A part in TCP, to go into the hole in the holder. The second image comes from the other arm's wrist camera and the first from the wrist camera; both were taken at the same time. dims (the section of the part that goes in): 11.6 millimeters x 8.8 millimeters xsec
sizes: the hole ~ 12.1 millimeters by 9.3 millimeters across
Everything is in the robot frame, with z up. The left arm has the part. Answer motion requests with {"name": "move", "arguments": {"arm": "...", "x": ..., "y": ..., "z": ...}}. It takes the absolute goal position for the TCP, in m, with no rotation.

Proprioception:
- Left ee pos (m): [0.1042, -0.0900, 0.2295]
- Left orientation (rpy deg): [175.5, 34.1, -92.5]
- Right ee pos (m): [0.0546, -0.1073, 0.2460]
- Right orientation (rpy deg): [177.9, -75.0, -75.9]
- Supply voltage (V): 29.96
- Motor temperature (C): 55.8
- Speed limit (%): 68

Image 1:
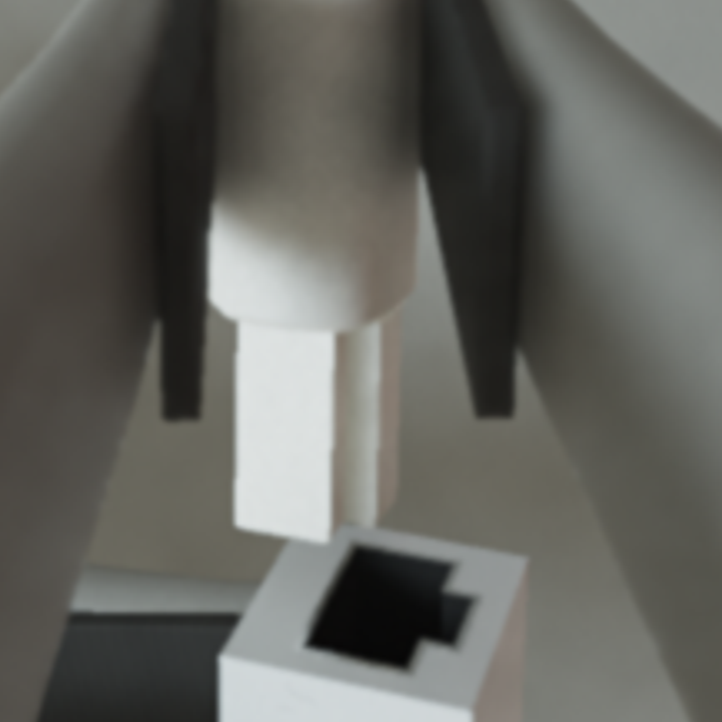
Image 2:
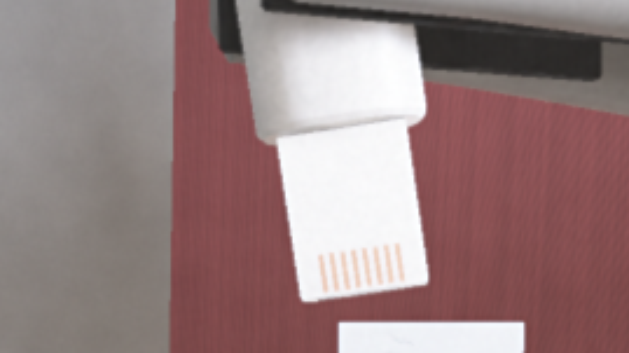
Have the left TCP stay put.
{"name": "move", "arguments": {"arm": "left", "x": 0.1042, "y": -0.0900, "z": 0.2295}}
